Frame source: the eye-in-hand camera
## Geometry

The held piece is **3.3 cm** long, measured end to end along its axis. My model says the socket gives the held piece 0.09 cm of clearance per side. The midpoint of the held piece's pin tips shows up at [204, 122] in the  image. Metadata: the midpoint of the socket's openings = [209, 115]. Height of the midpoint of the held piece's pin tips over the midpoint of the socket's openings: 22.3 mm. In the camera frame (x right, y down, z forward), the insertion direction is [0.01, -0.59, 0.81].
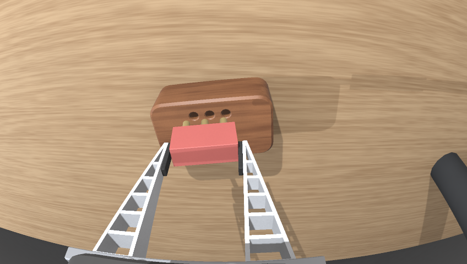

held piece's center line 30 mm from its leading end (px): [204, 152]
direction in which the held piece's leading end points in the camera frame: [-0.09, -0.59, 0.81]
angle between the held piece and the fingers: 5 degrees
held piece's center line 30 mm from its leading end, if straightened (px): [199, 152]
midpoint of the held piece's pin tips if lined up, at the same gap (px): [207, 133]
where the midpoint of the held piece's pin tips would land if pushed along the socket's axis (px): [207, 104]
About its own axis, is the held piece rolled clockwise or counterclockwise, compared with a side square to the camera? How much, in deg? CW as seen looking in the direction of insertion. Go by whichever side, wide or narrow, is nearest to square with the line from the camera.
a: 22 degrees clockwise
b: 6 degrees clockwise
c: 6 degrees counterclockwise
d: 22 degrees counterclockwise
c
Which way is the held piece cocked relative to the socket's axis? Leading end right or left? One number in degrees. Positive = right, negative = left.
-5
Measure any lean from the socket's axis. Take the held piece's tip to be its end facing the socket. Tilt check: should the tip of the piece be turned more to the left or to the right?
right
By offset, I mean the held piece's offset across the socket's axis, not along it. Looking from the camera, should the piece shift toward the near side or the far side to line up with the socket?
Far side
